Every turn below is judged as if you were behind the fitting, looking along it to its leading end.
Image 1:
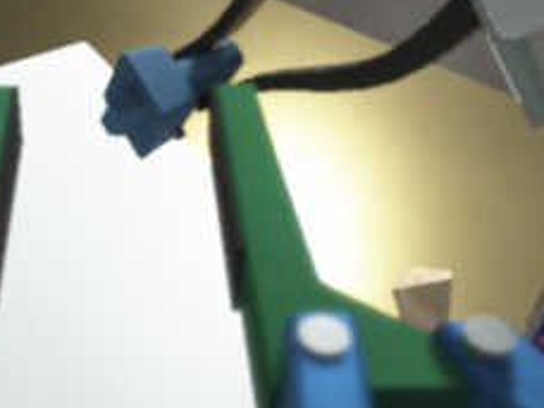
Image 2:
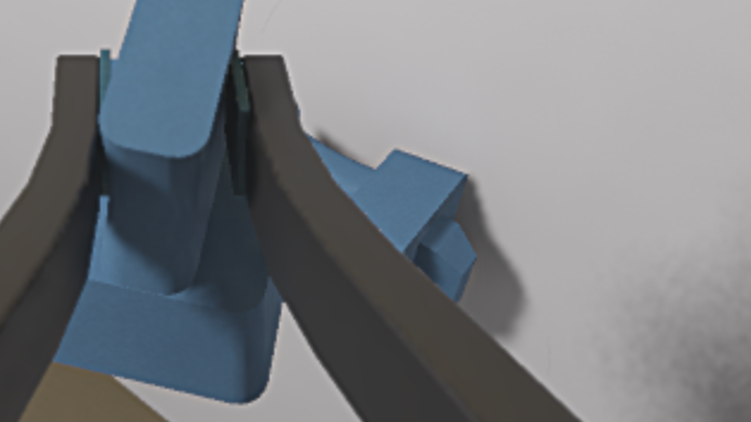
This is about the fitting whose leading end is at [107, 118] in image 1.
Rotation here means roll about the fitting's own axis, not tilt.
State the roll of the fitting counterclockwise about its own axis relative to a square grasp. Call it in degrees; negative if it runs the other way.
-14
